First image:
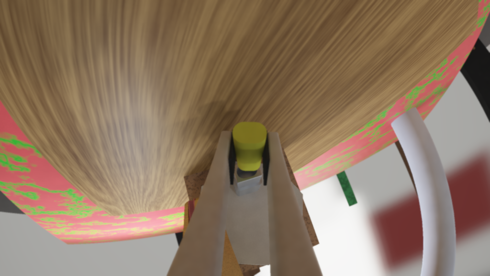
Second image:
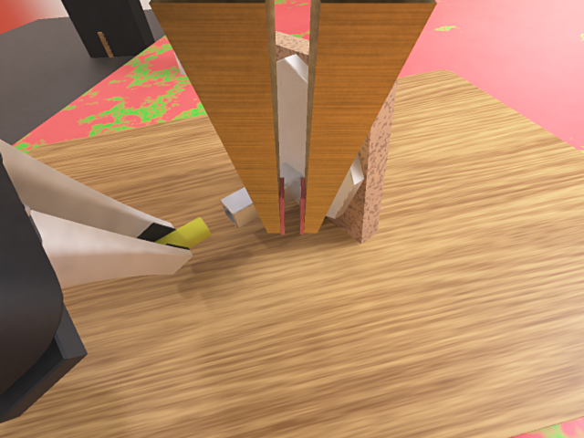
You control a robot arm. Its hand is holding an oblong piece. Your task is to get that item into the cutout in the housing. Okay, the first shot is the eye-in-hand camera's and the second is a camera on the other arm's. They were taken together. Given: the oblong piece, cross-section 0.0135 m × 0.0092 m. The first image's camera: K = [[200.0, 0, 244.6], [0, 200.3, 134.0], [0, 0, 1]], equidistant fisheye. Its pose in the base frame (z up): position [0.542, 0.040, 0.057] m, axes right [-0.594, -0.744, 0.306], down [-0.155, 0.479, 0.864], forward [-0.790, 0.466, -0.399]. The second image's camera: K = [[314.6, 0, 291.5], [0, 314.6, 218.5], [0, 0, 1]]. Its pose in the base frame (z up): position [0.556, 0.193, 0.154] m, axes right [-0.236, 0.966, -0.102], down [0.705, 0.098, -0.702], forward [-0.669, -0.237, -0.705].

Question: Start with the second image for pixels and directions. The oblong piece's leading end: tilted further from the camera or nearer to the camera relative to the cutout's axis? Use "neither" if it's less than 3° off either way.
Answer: neither

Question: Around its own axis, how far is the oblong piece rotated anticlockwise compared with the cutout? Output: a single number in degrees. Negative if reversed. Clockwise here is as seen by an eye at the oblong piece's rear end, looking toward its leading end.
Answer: -20
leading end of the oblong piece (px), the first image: (248, 163)
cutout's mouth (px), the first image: (246, 170)
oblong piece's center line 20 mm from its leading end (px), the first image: (249, 151)
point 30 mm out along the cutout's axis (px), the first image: (248, 155)
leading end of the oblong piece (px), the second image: (205, 226)
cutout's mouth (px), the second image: (228, 214)
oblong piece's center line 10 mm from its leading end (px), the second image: (190, 234)
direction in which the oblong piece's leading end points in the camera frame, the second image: [0.78, -0.50, 0.38]
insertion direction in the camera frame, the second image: [0.80, -0.48, 0.37]
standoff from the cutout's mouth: 15.5 mm
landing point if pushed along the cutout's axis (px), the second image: (228, 213)
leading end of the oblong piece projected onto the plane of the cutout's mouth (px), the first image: (248, 170)

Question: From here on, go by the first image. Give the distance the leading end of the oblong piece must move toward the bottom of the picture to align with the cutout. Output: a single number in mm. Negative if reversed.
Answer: 0.3
